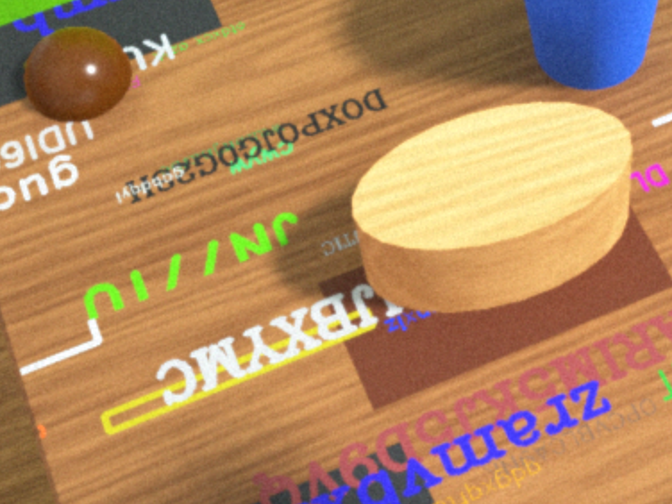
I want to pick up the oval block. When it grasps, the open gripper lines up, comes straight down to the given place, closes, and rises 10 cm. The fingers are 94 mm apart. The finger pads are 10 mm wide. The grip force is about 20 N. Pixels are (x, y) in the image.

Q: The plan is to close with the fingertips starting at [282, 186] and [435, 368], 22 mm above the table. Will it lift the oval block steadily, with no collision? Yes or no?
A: No
